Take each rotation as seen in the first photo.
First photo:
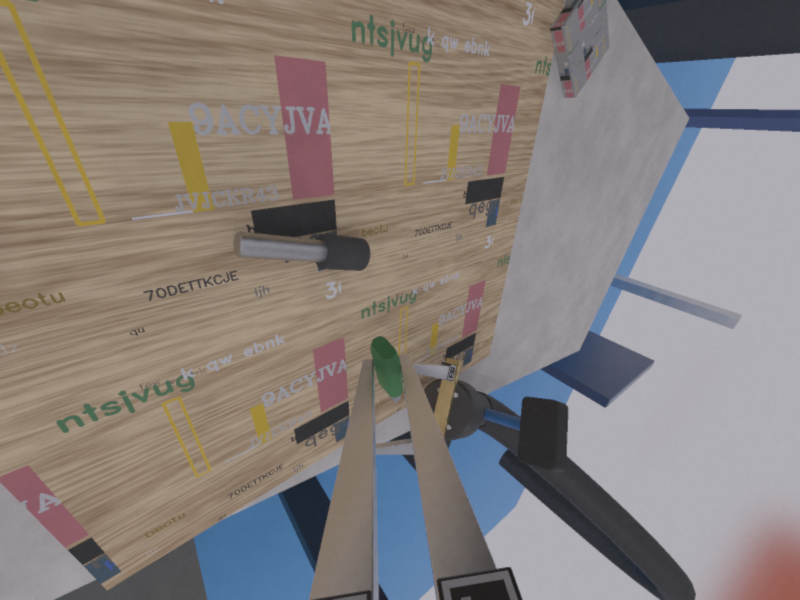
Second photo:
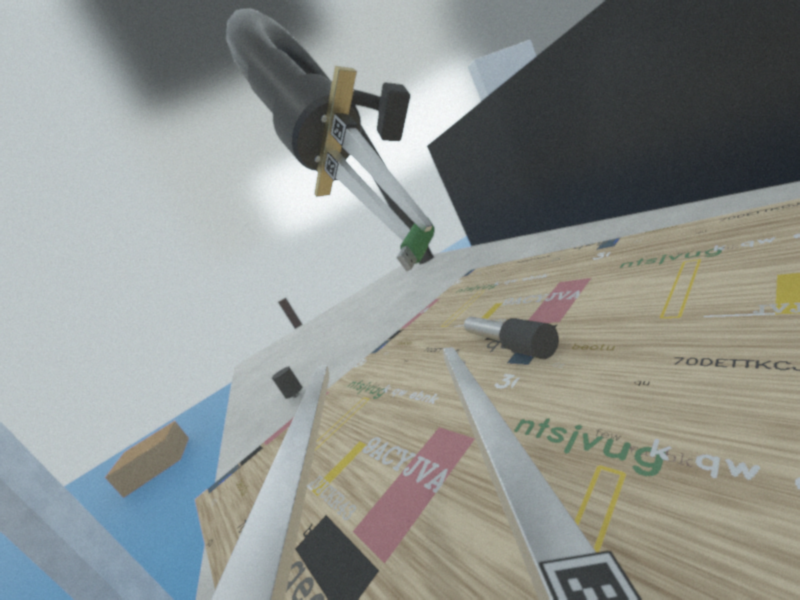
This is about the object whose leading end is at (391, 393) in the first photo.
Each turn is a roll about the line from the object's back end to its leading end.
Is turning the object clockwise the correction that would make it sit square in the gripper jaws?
yes
